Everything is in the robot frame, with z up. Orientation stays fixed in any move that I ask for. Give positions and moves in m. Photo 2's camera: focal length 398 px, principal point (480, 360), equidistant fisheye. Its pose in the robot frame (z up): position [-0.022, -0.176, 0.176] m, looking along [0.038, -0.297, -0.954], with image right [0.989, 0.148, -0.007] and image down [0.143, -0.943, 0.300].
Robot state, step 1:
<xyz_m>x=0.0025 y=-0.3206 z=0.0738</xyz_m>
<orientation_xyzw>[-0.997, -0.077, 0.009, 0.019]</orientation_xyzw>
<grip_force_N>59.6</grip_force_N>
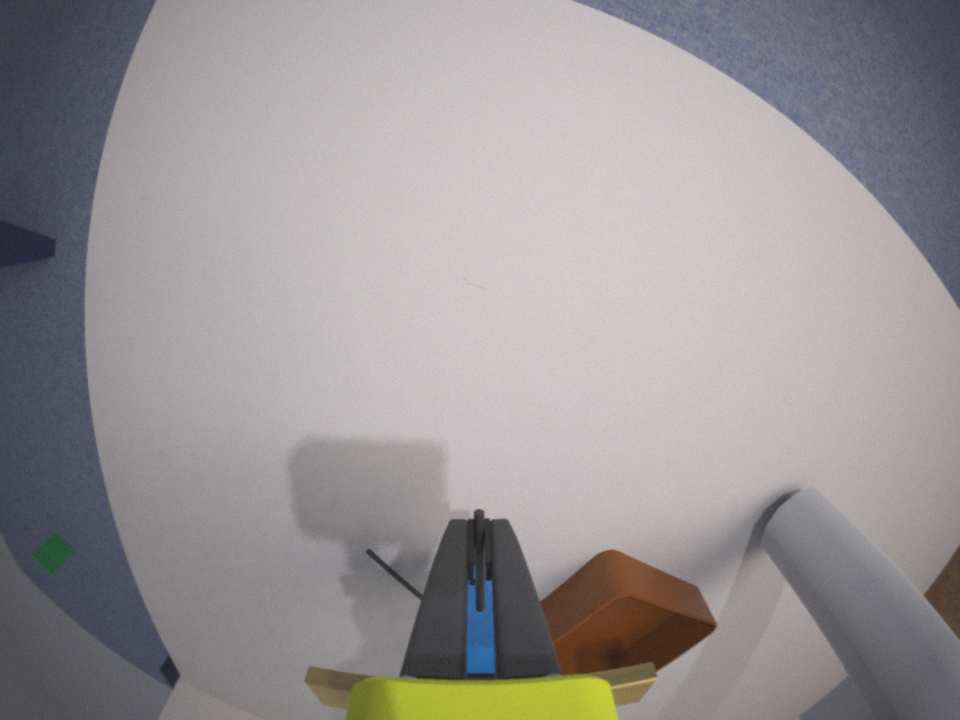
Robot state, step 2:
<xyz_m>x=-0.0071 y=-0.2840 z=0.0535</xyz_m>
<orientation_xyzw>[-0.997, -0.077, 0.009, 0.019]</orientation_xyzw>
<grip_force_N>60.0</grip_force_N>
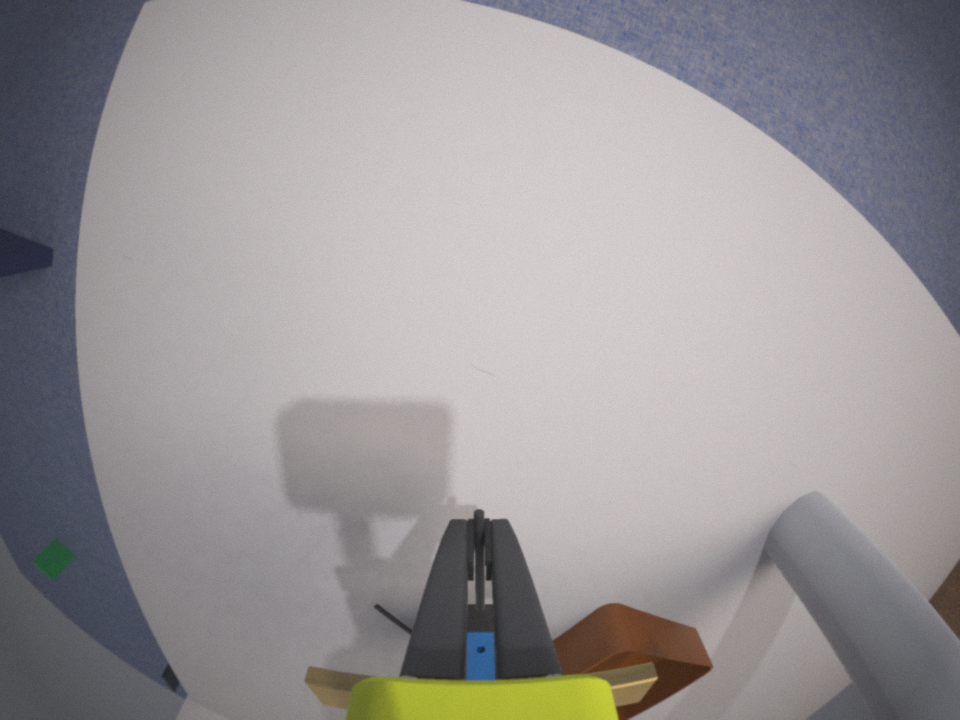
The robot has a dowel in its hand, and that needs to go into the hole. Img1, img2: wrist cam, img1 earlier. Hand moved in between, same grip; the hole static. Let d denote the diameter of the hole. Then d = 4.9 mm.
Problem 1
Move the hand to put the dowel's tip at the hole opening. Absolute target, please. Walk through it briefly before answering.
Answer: Now at x=-0.0071 y=-0.2840 z=0.0535
Move by x=0.0069 y=-0.0443 z=-0.0035
x: -0.0071 + 0.0069 = -0.0002
y: -0.2840 - 0.0443 = -0.3283
z: 0.0535 - 0.0035 = 0.0500
Answer: x=-0.0002 y=-0.3283 z=0.0500
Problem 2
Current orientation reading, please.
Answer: [-0.997, -0.077, 0.009, 0.019]
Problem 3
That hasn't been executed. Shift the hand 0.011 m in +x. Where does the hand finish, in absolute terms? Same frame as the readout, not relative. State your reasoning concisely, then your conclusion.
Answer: Now at x=-0.0071 y=-0.2840 z=0.0535
Move by x=0.0110 y=0.0000 z=0.0000
x: -0.0071 + 0.0110 = 0.0039
y: -0.2840 + 0.0000 = -0.2840
z: 0.0535 + 0.0000 = 0.0535
Answer: x=0.0039 y=-0.2840 z=0.0535
